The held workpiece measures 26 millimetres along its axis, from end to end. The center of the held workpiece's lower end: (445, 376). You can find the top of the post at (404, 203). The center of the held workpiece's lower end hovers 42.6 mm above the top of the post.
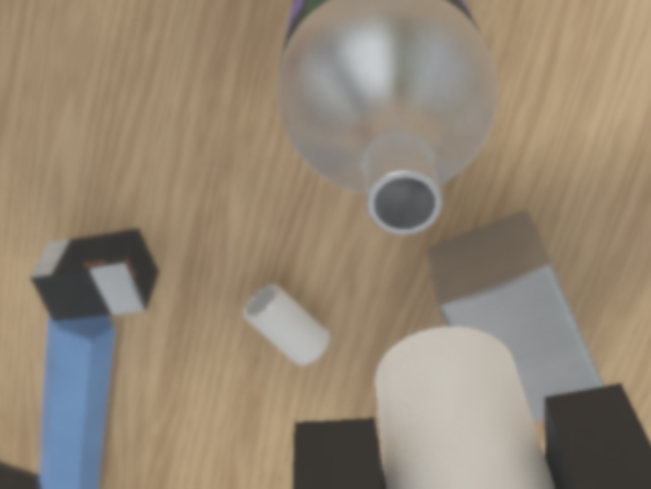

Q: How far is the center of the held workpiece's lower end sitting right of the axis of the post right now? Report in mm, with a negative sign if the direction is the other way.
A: 1.3
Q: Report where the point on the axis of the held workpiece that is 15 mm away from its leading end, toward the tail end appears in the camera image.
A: (464, 467)
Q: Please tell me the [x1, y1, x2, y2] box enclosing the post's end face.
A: [367, 171, 442, 234]
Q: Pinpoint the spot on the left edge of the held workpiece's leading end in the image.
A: (376, 386)
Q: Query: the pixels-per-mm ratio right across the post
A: 6.4
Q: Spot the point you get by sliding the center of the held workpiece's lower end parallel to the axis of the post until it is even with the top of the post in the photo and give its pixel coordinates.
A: (412, 202)
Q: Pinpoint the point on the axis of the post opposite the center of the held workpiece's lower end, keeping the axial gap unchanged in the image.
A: (434, 378)
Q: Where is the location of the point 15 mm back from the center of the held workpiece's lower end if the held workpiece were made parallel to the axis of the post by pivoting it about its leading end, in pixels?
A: (464, 467)
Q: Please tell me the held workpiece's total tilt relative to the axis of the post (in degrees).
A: 0 degrees
